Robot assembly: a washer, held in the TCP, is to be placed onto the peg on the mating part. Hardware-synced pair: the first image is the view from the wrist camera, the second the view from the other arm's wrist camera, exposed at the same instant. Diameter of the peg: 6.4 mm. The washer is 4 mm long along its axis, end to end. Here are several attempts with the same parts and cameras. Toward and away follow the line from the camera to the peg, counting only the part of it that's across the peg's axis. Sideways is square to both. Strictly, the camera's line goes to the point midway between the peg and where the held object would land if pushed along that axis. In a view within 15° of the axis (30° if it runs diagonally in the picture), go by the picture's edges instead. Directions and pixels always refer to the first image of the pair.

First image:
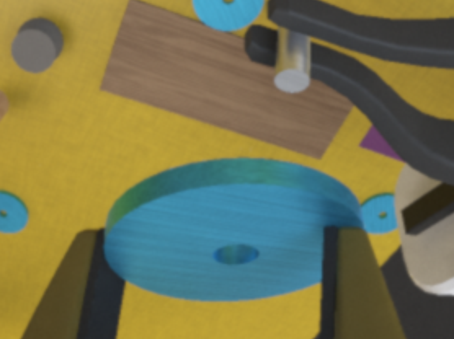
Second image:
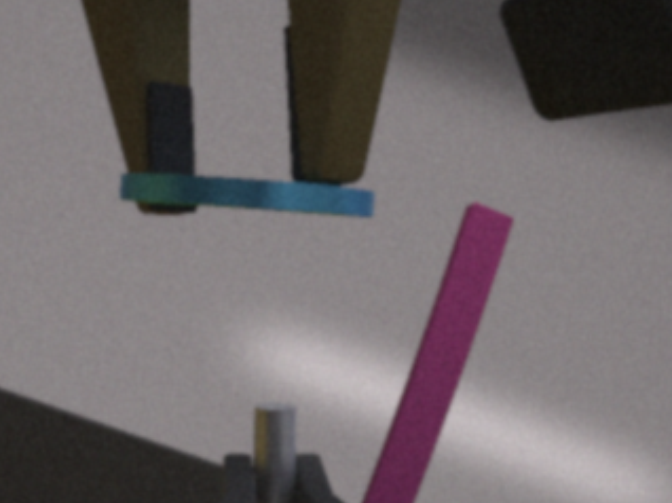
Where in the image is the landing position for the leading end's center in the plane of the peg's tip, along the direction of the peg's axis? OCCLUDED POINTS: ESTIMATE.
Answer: (246, 81)

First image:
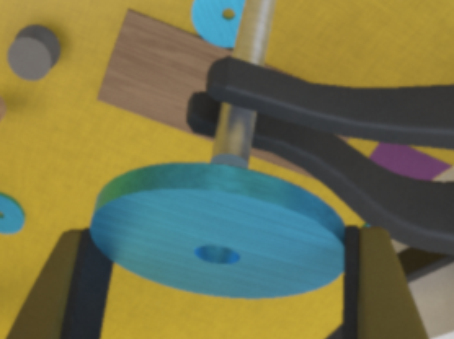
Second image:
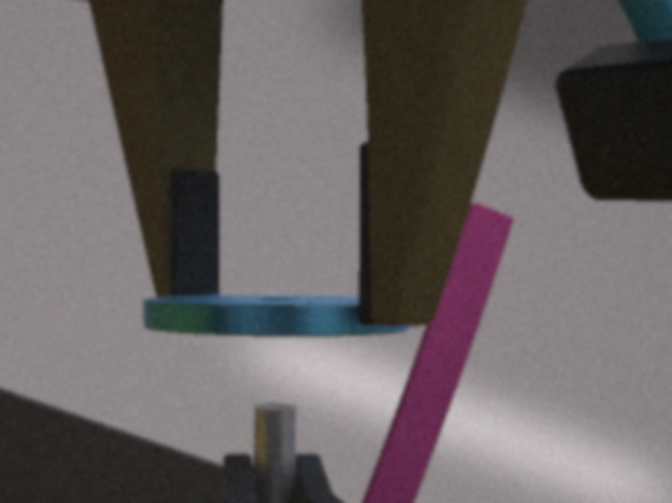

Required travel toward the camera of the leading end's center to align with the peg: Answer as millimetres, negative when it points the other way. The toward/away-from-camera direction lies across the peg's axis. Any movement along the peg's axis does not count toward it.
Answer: +0.1

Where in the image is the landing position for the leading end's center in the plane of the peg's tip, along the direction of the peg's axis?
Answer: (230, 164)

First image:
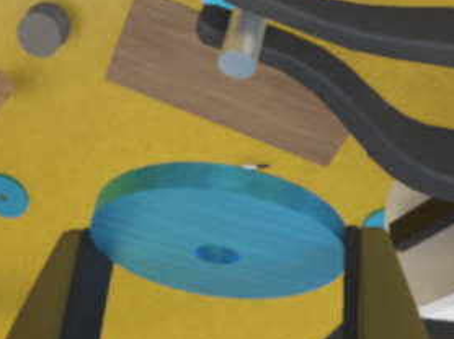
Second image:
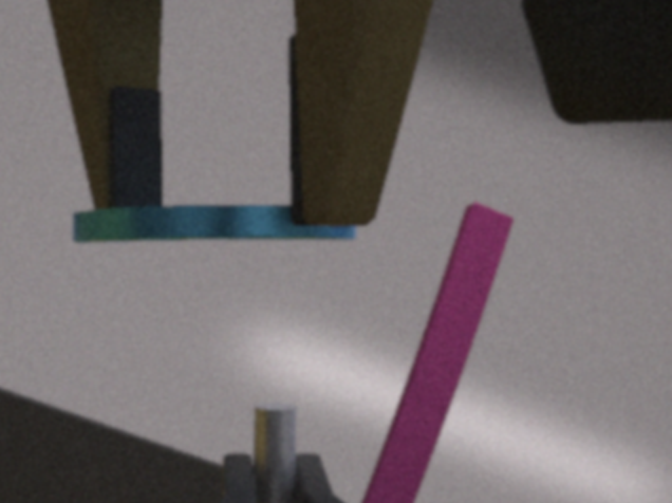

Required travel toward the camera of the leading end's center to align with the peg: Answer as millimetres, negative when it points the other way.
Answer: +10.3

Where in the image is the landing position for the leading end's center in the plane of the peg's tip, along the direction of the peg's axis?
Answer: (243, 107)

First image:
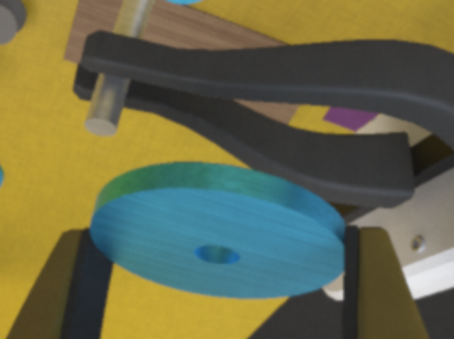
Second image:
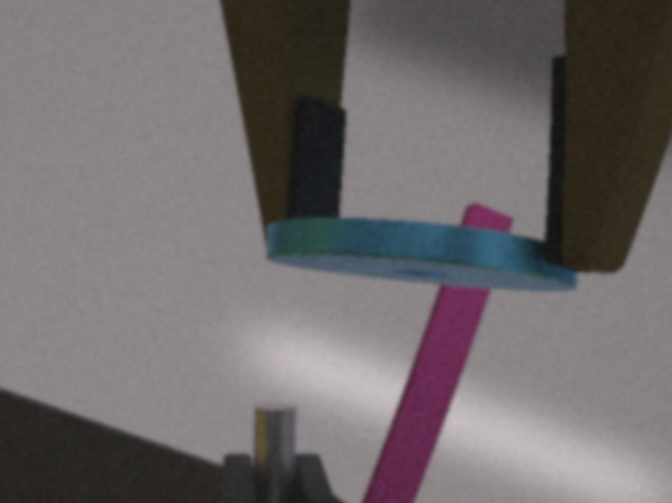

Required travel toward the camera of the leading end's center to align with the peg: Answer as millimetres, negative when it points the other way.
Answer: -12.5

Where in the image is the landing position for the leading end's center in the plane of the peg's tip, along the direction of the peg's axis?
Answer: (234, 118)
